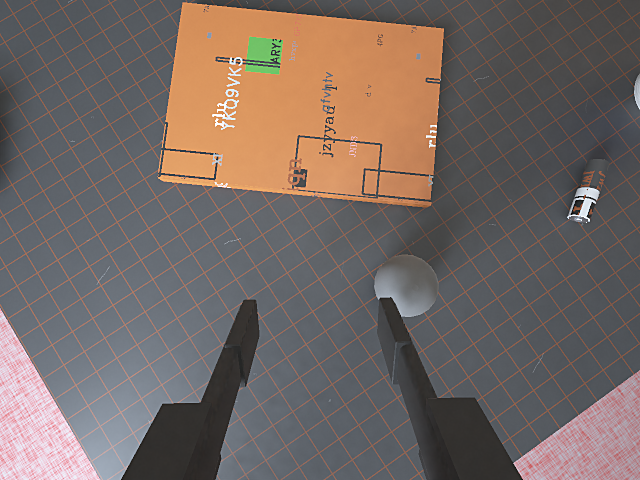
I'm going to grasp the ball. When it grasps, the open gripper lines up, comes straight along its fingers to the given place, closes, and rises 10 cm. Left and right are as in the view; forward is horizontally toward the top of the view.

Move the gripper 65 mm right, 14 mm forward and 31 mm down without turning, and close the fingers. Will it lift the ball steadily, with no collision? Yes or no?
Yes

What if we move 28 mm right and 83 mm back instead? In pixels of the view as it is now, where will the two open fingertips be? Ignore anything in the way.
[303, 458] and [426, 455]

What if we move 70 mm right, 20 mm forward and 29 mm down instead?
[364, 281] and [466, 280]

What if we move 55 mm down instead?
[271, 306] and [364, 304]

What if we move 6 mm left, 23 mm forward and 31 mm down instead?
[258, 278] and [360, 277]

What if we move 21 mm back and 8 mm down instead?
[259, 349] and [375, 347]

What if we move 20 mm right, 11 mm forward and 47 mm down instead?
[296, 292] and [391, 291]

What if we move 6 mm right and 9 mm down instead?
[270, 315] and [385, 313]

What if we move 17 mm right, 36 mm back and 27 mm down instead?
[289, 363] and [395, 361]
